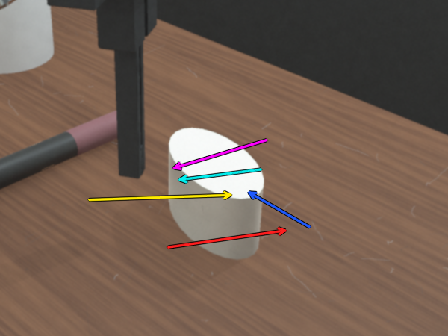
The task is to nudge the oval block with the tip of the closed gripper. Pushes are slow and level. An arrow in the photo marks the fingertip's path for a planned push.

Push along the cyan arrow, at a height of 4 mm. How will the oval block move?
It slides, and turns counterclockwise by about 15° (seen from above).
